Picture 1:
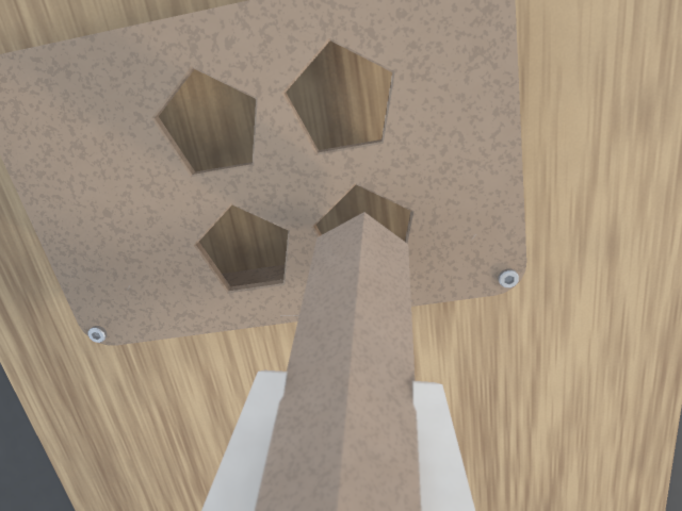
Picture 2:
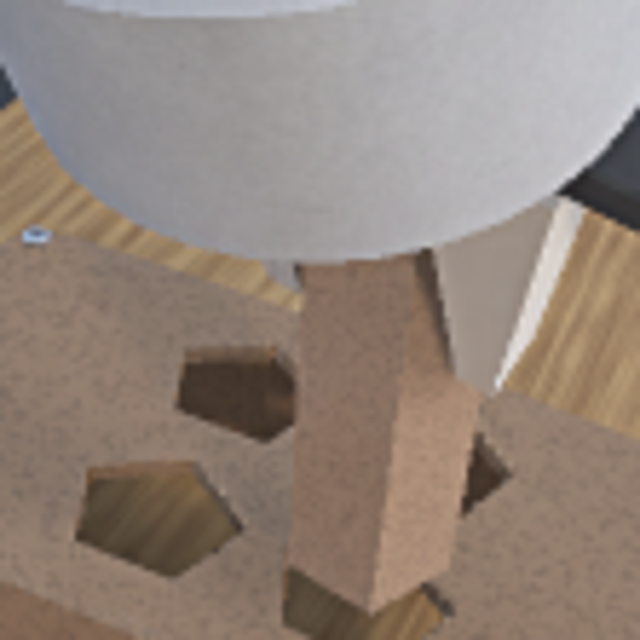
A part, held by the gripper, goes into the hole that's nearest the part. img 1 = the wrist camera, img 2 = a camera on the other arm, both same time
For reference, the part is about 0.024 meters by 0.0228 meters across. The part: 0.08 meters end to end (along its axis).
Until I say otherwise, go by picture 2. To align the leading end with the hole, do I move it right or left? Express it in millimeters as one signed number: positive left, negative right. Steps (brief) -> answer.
Leading end at [367, 545], hole at [361, 594]
Gap along the axis ≈ 11.1 mm
Pushed straight in, it lands at [354, 595]
Its miss has a component of 6.4 px left
Scale that way ≈ 6.39 px/mm
Offset = 6.4 / 6.39 = 1.0 mm
Answer: -1.0
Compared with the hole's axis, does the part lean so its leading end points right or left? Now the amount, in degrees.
5° right
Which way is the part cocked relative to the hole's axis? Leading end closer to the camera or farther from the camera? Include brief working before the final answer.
If it were straight, the part would be seen about 46° from end-on
It's seen about 39° from end-on
Its rear end leans 46 - 39 = 7° closer to the camera, so its leading end points farther from the camera
Answer: Farther
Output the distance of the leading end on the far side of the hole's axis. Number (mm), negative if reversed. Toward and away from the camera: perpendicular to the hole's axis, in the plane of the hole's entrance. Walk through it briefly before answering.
Picture 2: leading end at [367, 545], hole at [361, 594]
Picture 1: leading end at [361, 253], hole at [364, 234]
Let g be the gap along the axis, d the offset away from picture 2's camera, and s the offset to the right in picture 2
s ≈ -1.0 mm
In picture 2 it looks 7.3 mm out along the axis: 0.7 g + 0.71 d = 7.3
In picture 1 it looks 5.1 mm out along the axis: 0.38 g - 0.86 d - 0.33 s = 5.1
Solving: g = 11.1 mm, d = -0.6 mm
Answer: -0.6
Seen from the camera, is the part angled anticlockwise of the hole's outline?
No
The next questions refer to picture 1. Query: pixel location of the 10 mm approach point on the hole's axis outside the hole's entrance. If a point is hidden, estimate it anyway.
[364, 248]
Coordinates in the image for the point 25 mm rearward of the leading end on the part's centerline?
[356, 314]
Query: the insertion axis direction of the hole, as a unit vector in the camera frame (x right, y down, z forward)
[0.06, -0.42, 0.91]
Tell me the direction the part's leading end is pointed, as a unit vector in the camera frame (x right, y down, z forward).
[0.08, -0.55, 0.83]
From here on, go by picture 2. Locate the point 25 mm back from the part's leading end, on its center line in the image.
[381, 432]
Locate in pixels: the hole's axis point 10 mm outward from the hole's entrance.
[373, 549]
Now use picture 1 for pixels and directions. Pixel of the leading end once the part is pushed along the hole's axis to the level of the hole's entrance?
[362, 237]
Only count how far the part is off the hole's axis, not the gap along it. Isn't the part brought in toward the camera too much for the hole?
No
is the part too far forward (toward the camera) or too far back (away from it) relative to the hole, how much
too far back, 1.0 mm
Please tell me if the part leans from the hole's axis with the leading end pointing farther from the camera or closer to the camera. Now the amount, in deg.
9° closer
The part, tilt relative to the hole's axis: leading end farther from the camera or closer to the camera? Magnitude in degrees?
9° closer
